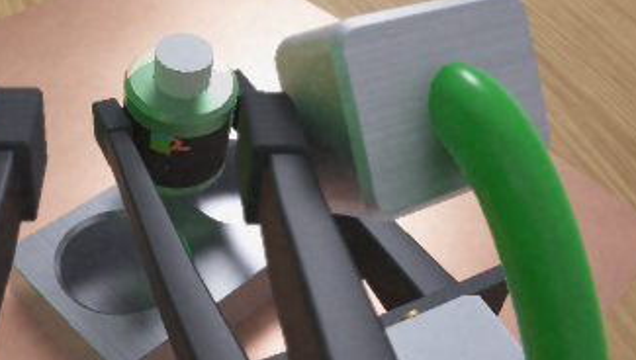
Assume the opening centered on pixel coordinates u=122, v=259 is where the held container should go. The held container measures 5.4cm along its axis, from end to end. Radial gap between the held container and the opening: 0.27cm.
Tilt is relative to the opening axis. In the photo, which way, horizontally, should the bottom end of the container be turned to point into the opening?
Right
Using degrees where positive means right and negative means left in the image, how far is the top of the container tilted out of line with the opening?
3°
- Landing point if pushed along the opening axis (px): [172, 178]
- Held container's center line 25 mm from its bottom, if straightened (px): [174, 105]
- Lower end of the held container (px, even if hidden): [173, 157]
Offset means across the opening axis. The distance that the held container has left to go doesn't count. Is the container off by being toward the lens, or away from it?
Away from the lens, 41 mm.
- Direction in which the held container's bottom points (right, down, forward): [-0.03, 0.64, 0.77]
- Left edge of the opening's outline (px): [59, 259]
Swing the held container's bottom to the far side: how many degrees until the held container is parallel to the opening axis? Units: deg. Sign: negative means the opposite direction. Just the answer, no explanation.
-7
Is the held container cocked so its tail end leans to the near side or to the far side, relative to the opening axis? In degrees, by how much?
7° to the near side
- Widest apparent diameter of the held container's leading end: 92 px
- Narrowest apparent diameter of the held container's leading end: 70 px
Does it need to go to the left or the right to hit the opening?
left
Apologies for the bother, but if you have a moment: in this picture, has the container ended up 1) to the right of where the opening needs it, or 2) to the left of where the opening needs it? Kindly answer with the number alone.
1
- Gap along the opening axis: 11 mm
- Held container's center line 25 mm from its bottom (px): [178, 112]
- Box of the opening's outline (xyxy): [59, 213, 185, 310]
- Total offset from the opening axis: 45 mm
